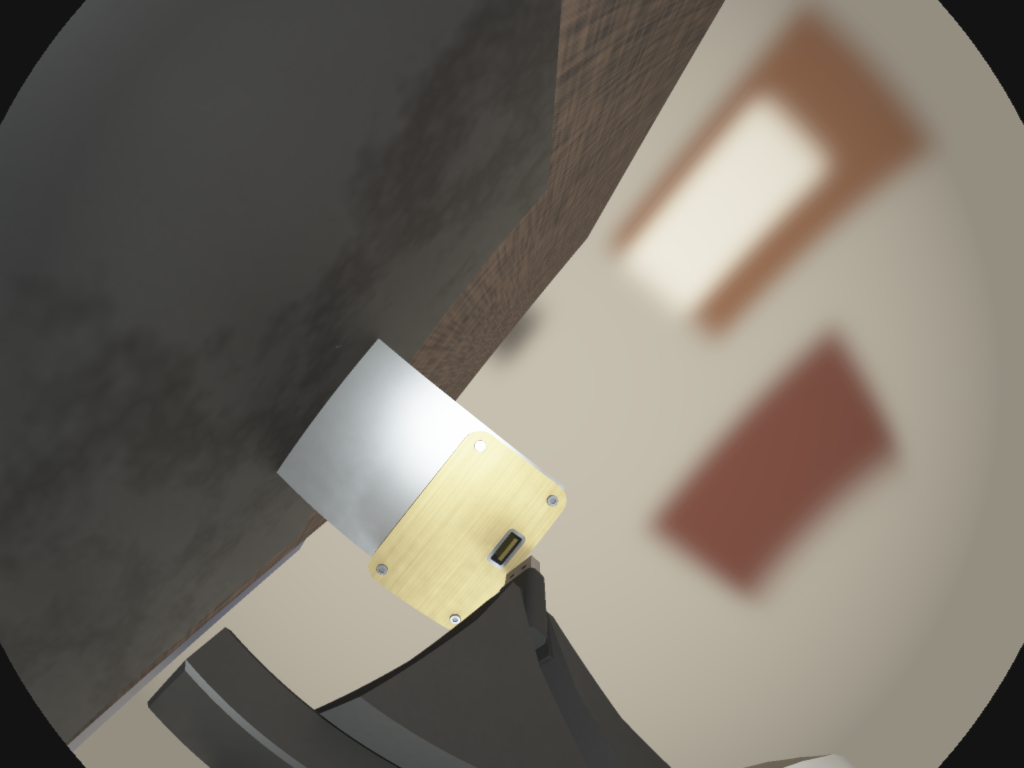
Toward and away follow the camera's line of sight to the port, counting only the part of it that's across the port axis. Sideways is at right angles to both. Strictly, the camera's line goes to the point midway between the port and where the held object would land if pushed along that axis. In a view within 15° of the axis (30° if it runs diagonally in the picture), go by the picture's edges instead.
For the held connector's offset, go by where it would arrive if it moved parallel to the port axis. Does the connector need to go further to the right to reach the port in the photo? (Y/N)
N
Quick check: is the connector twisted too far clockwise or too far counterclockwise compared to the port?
clockwise
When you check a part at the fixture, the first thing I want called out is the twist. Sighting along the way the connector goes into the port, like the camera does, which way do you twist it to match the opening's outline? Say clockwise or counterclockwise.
counterclockwise
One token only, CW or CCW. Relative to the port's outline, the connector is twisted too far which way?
CW
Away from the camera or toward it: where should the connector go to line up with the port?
Toward it
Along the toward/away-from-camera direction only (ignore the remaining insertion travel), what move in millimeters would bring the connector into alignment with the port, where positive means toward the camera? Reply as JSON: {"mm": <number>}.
{"mm": 8.9}
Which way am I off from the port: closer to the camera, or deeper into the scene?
Deeper into the scene.
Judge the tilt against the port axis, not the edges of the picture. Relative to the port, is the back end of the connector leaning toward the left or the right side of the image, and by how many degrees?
Toward the left side, 13 degrees
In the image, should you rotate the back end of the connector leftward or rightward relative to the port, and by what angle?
Rightward, 13°
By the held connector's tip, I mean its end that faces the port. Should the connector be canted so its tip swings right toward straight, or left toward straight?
Left
